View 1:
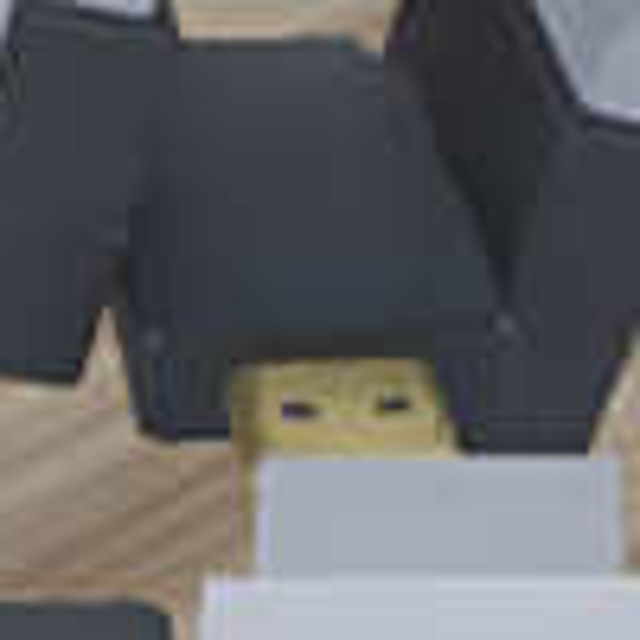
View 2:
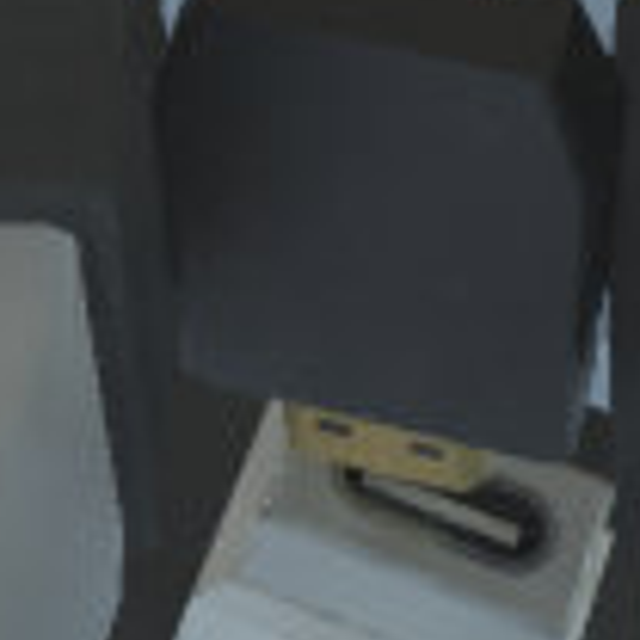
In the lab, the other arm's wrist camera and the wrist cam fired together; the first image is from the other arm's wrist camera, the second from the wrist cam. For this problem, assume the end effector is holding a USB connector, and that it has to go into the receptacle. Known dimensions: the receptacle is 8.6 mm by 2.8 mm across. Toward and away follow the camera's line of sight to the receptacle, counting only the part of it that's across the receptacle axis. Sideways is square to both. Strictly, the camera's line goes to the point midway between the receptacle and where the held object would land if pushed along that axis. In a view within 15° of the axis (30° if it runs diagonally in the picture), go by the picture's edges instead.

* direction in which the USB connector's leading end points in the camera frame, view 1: [0.18, 0.62, -0.76]
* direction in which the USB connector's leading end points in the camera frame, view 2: [0.04, 0.58, 0.82]

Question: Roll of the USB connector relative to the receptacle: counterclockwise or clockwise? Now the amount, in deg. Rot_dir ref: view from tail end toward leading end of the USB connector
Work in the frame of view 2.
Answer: 5 deg counterclockwise

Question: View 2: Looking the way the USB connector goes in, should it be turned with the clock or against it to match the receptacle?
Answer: With it
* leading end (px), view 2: (387, 446)

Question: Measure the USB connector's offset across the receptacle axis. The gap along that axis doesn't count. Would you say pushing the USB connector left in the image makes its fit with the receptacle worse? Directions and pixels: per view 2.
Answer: Yes

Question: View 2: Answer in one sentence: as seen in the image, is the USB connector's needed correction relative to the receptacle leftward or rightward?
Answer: Its needed correction is rightward.
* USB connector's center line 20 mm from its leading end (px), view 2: (388, 197)
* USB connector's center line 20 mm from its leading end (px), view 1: (277, 219)
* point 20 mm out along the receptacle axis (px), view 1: (436, 231)

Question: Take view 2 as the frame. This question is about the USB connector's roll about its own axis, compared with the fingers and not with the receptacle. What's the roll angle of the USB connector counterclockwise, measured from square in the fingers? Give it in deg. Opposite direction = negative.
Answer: -14

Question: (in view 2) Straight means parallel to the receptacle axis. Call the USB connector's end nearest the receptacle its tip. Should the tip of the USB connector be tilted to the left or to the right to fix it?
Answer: The tip should be tilted to the left.

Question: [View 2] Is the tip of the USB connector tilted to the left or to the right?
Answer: The tip is tilted to the right.
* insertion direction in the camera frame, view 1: [-0.01, 0.67, -0.75]
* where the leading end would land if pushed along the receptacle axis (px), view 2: (376, 469)
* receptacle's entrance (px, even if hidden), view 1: (438, 528)
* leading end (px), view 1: (359, 485)
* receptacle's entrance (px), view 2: (444, 499)
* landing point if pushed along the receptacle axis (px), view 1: (358, 531)

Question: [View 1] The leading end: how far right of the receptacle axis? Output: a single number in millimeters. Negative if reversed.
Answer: -3.0

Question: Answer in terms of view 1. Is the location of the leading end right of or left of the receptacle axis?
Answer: left
